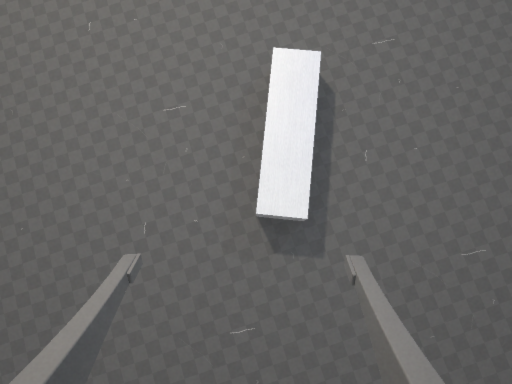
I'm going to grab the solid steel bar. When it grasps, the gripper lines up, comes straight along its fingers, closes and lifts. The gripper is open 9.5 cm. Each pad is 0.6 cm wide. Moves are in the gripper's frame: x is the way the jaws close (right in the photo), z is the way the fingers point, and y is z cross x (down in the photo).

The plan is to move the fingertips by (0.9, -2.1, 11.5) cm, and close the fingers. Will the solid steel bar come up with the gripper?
Yes.

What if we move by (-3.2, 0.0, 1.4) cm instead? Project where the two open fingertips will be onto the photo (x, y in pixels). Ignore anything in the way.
(89, 241) and (275, 242)

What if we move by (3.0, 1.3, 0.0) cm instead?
(207, 281) and (404, 282)

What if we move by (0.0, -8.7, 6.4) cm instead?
(155, 50) and (335, 49)

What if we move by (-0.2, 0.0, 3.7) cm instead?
(160, 217) and (327, 218)

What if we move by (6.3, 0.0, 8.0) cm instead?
(272, 186) and (412, 186)

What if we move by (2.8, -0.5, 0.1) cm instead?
(201, 248) and (407, 249)

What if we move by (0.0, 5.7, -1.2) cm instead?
(152, 363) and (337, 365)
